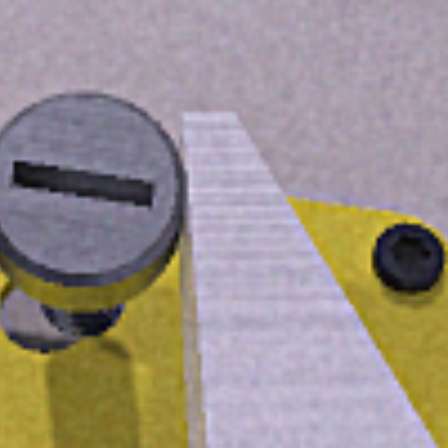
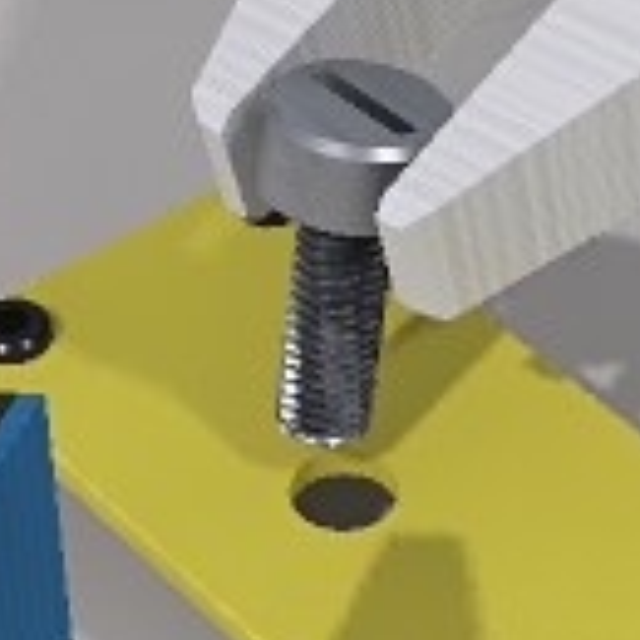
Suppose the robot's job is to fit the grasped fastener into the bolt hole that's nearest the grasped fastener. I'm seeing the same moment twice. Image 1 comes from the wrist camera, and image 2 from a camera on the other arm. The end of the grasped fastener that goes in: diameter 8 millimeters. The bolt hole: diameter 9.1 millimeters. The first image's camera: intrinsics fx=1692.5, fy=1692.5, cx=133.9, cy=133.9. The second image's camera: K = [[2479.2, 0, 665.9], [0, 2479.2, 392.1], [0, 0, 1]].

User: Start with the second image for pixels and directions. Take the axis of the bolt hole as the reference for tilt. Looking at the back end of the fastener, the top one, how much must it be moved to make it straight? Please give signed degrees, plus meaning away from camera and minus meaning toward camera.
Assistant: -9°
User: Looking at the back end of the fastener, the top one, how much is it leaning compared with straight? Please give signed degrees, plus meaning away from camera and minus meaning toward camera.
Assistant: +9°
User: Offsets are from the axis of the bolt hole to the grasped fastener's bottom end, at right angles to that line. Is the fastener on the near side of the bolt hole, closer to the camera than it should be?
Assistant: No
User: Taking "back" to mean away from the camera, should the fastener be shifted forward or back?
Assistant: forward
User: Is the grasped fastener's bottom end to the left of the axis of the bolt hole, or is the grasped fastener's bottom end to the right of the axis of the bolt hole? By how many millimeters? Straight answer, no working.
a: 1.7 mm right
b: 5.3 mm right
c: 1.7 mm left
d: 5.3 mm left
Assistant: c
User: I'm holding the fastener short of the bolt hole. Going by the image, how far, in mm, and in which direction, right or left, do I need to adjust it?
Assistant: 1.7 mm, right
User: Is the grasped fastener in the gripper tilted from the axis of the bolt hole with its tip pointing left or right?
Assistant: Left
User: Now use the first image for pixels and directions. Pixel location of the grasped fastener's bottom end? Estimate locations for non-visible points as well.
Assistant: [83, 296]
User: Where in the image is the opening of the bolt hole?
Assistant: [46, 307]
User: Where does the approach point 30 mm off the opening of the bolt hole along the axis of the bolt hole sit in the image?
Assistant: [32, 132]
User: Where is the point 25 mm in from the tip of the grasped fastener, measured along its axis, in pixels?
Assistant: [83, 205]
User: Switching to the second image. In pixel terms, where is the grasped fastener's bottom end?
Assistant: [322, 420]
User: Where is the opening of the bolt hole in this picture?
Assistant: [344, 490]
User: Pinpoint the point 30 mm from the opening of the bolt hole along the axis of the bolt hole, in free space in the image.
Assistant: [341, 214]
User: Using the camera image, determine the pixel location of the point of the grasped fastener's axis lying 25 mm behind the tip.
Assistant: [355, 159]
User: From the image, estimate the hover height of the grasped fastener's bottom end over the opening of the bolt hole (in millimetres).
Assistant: 4.9 mm
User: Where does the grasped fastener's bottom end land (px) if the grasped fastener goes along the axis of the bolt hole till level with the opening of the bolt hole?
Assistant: [322, 461]
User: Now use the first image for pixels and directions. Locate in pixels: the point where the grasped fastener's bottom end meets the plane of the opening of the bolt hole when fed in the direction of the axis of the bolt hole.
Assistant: [84, 321]
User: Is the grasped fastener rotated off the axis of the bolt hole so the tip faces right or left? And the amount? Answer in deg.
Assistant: 0°
